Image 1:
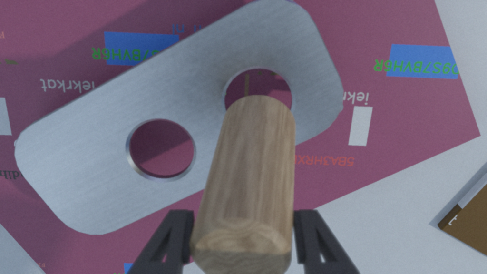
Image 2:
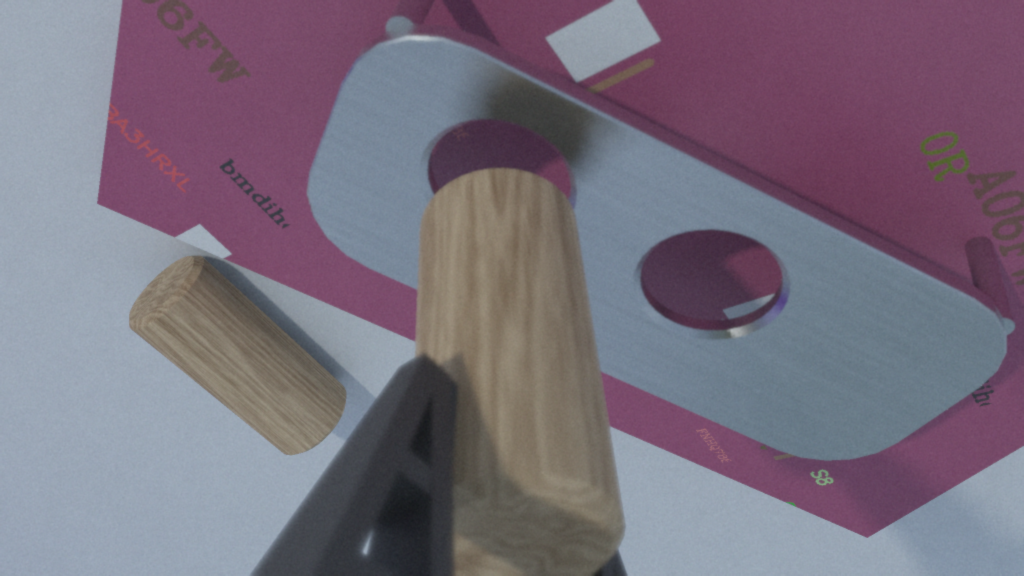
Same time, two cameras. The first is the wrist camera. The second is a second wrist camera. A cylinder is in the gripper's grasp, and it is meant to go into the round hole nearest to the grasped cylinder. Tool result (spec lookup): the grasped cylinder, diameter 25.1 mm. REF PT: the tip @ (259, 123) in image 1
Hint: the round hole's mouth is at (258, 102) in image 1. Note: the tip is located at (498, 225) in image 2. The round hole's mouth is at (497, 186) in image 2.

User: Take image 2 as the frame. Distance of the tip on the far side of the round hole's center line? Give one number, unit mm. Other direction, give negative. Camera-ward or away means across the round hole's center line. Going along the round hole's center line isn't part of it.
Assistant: -2.8
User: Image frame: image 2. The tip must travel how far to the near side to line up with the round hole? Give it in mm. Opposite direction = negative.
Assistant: -2.8
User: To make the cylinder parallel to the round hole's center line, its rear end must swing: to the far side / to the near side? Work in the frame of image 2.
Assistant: far side
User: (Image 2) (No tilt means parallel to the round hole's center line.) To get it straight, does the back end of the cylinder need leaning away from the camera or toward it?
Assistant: Away from the camera
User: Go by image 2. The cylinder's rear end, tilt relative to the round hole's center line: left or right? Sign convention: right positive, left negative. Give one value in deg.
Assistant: 13
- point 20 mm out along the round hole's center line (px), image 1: (260, 122)
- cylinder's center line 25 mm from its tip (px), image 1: (252, 169)
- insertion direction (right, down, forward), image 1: [0.00, -0.40, 0.92]
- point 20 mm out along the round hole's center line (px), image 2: (472, 265)
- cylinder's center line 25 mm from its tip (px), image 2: (505, 338)
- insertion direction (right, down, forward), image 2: [0.18, -0.70, 0.69]
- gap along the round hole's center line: 12.4 mm
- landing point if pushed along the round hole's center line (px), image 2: (512, 178)
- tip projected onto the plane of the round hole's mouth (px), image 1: (258, 111)
